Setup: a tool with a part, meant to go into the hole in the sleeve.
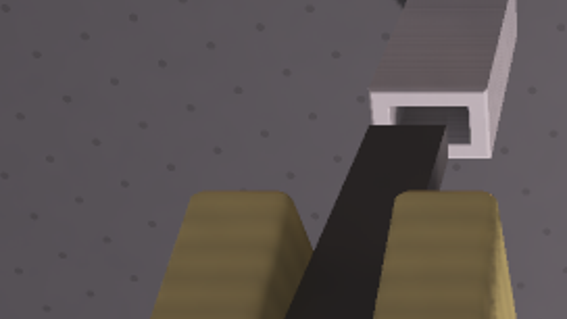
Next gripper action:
Swing the part's back end 3 deg further from the camera, pivoting on its tip. Shift the part 1.9 mm to the right and 5.3 mm further from the camera. Then push it straight in.
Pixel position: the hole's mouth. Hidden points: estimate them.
[429, 125]
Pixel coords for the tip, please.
[409, 139]
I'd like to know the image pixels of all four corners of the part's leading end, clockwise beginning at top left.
[375, 127], [442, 126], [444, 152], [377, 152]
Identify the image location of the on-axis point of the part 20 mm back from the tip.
[374, 238]
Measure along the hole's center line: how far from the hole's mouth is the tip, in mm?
11.9 mm
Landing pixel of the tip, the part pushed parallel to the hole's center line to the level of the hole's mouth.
[427, 89]
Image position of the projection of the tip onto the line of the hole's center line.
[413, 178]
